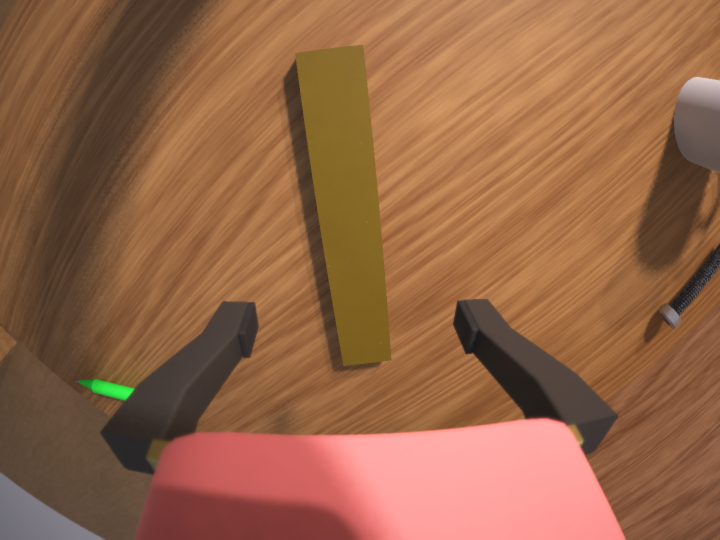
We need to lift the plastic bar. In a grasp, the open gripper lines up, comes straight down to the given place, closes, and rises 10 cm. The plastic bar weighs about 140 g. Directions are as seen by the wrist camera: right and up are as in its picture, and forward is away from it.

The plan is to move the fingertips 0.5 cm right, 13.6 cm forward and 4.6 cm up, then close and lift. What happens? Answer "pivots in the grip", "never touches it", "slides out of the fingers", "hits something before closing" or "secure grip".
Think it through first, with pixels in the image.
Open fingertips: (317, 227) and (414, 228)
Their height above the table: 0.7 cm
Way in: clear.
The fingers overlap it by 0.8 cm from their tips.
Width at the pads: 4.2 cm
Once gripped, the pads press on it about 5° from head-on.
Weight: about 140 g
Center of mass: (350, 226), 0.1 cm horizontally from the middle of where it's gripped
The pads can hold that.
Answer: secure grip

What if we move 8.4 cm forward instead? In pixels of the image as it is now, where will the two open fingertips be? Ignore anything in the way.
(297, 297) and (418, 296)

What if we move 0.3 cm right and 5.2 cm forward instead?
(293, 301) and (435, 300)
